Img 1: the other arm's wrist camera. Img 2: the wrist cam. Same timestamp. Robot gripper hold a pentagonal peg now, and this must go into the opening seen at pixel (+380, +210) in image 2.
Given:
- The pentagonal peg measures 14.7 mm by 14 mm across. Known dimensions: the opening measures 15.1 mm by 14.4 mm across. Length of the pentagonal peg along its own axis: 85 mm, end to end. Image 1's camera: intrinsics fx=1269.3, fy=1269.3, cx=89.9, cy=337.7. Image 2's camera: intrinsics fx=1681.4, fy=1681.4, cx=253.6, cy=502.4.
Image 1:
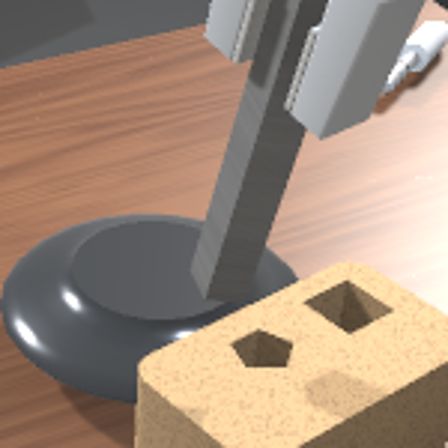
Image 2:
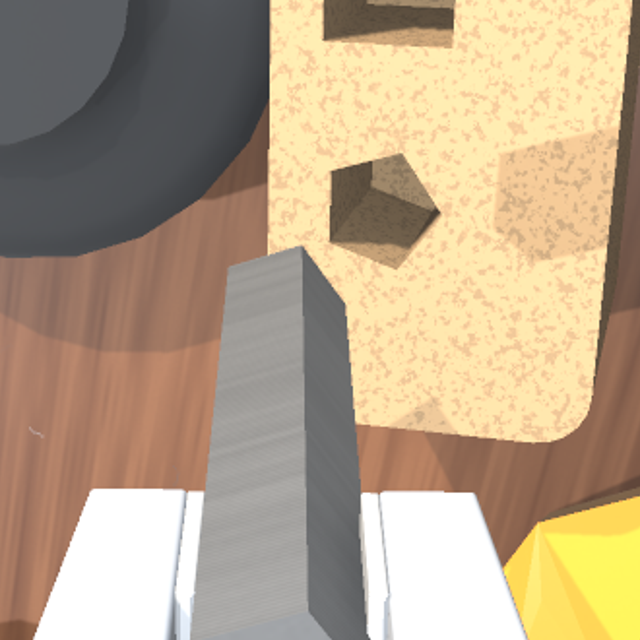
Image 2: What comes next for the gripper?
Tilt the pentagonal peg's back end 14 degrees to the left, pivoting on its tip. Shift the pentagonal peg 8.3 mm to the right and 7.0 mm toward the top of the picture. Then slide it straight in.
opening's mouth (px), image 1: (263, 349)
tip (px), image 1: (222, 280)
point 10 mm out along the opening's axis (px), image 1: (267, 315)
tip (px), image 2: (280, 303)
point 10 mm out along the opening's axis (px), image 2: (364, 233)
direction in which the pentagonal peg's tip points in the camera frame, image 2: [0.02, -0.45, 0.89]
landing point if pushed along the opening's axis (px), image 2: (314, 259)
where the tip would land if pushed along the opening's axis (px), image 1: (216, 343)
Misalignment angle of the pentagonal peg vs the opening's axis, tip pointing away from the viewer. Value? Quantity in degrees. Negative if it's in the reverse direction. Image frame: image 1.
+10
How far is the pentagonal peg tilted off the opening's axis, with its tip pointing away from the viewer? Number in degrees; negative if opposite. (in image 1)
+10
